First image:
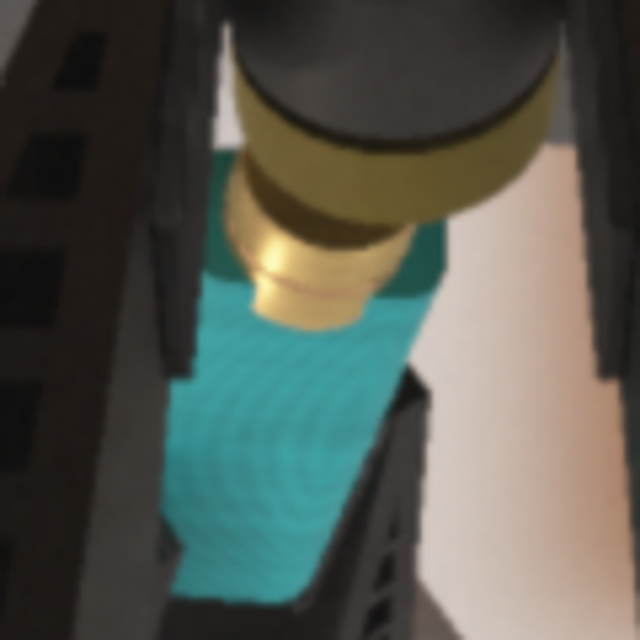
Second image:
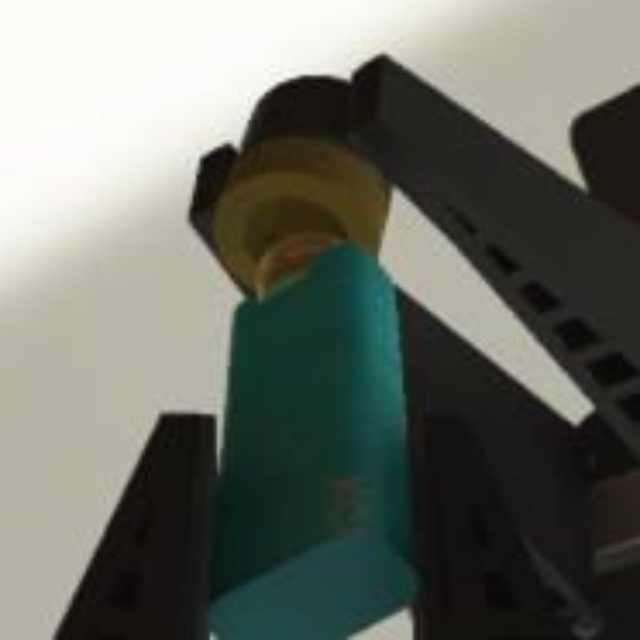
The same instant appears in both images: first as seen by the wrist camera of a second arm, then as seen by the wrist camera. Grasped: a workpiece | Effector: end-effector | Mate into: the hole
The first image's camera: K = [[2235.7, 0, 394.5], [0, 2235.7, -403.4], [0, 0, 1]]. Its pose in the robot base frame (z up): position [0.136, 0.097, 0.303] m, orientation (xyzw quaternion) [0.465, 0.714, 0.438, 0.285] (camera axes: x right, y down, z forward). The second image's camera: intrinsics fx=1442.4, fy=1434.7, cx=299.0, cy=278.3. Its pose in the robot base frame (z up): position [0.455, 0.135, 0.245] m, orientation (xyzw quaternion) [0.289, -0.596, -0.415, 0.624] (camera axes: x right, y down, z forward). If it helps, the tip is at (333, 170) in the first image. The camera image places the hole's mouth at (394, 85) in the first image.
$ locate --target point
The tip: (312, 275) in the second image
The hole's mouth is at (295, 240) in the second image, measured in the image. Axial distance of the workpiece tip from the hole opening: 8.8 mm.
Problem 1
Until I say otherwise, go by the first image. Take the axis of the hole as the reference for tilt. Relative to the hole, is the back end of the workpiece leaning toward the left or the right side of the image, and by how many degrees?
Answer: Toward the left side, 12.8 degrees
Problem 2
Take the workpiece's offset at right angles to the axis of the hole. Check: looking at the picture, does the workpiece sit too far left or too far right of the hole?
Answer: Too far left
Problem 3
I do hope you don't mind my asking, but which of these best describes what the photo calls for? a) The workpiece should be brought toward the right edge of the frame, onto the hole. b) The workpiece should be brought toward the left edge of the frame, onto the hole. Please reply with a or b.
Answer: a
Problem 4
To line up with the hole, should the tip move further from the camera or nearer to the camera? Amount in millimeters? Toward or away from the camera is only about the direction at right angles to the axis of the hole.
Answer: further, 1 mm
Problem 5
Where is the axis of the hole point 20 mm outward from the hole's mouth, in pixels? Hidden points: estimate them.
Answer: (394, 251)
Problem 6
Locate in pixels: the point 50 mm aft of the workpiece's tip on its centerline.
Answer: (212, 505)
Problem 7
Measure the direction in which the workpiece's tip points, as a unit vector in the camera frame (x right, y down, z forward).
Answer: [0.22, -0.73, -0.65]
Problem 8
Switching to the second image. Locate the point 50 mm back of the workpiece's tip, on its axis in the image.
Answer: (311, 566)
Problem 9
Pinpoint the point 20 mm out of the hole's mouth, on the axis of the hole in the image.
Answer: (264, 346)
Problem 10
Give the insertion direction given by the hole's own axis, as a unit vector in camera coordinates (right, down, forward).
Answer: [0.18, -0.65, 0.74]
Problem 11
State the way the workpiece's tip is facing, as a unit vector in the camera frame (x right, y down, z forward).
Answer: [0.01, -0.55, 0.84]
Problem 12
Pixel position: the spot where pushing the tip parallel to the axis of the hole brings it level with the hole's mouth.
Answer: (324, 231)
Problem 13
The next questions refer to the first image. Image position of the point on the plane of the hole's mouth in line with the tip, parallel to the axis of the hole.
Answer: (331, 94)
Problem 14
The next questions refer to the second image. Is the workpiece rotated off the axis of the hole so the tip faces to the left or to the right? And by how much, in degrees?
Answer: left, 7.9 degrees
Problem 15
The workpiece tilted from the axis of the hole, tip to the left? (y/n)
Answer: yes
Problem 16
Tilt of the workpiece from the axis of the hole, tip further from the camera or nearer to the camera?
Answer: further
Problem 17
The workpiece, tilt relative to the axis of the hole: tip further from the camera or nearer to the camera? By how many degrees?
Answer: further, 10.2 degrees
